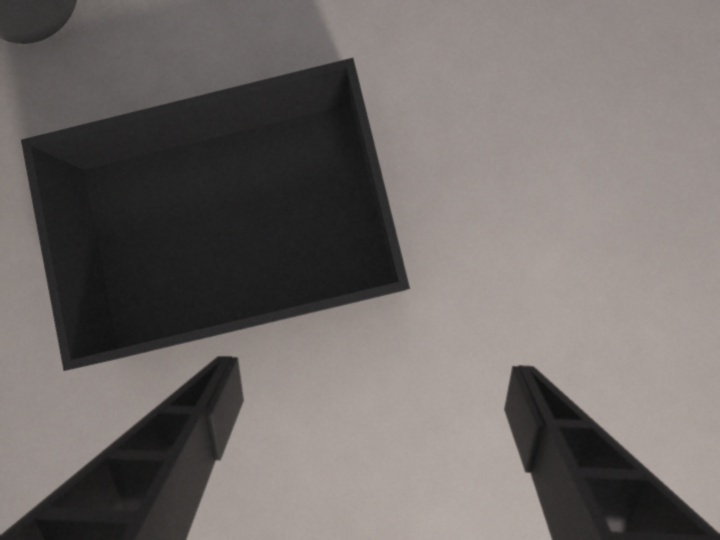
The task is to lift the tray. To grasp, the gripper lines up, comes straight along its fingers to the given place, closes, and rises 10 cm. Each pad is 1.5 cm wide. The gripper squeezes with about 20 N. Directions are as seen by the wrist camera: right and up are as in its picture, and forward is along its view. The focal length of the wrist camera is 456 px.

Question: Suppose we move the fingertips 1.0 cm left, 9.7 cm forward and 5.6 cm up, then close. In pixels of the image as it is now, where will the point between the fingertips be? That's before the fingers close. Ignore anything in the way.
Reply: [347, 217]

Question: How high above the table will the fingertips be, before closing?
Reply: 1.9 cm

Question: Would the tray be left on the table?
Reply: No

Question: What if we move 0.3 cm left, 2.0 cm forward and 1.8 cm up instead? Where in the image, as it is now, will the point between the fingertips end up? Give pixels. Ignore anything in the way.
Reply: [362, 310]

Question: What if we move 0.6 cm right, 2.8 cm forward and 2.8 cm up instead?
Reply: [388, 277]

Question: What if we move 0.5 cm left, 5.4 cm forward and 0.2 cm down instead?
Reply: [356, 354]

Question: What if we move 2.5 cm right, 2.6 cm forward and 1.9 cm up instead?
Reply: [446, 305]
